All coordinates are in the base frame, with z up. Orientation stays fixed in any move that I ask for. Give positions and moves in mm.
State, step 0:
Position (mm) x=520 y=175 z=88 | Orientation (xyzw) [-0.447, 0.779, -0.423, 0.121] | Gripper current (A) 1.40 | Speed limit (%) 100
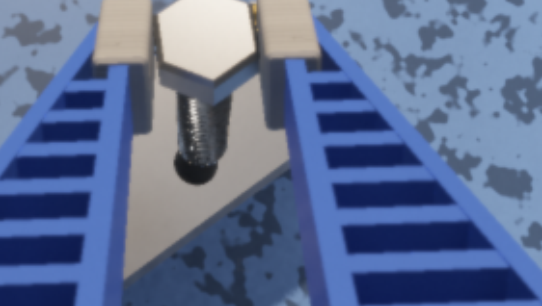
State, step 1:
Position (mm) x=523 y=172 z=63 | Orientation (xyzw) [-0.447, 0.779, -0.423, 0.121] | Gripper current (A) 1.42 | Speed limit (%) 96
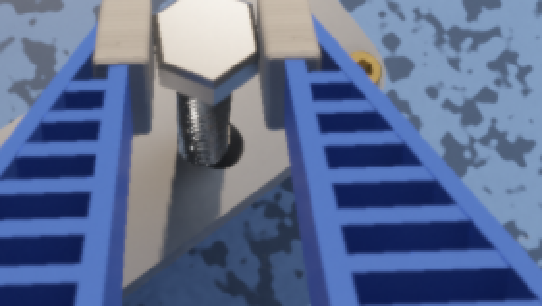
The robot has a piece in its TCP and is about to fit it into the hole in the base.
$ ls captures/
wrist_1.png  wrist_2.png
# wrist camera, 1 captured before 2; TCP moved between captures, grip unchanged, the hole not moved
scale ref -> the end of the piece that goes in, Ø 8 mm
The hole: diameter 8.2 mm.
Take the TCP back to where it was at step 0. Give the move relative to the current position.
x=-3 y=3 z=25
